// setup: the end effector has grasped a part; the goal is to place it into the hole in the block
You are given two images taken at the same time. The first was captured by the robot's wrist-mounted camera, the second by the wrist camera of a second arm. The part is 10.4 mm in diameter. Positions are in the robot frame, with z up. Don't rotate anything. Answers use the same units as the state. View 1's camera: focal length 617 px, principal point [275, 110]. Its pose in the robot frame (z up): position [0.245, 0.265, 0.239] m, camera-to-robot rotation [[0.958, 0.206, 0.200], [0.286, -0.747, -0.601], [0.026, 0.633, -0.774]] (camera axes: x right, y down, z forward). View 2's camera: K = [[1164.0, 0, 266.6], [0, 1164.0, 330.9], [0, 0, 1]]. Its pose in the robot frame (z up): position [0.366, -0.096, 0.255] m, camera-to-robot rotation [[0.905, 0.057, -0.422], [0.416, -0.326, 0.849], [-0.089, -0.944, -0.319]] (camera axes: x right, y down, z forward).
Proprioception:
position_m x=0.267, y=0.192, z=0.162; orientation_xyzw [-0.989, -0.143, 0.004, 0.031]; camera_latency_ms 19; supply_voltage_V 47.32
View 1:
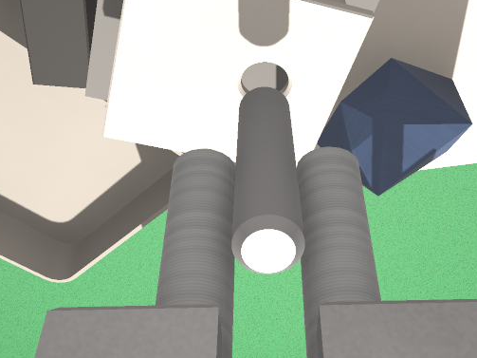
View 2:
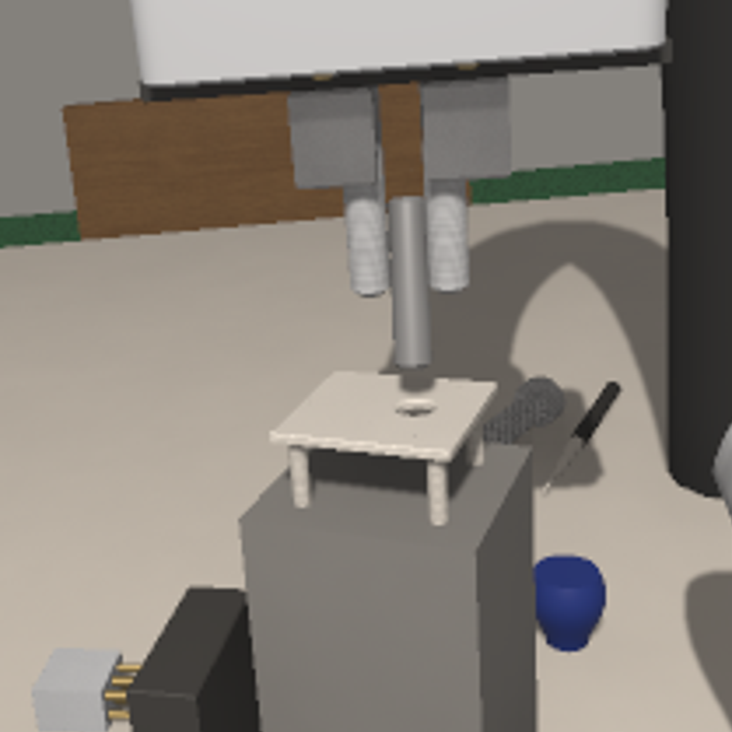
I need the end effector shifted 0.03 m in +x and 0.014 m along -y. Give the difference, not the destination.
x=0.030, y=-0.014, z=0.000
